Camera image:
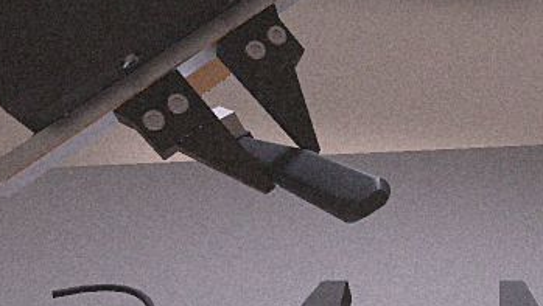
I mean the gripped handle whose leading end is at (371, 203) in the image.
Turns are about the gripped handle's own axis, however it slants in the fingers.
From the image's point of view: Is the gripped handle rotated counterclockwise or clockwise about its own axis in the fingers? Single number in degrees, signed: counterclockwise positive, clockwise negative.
-8
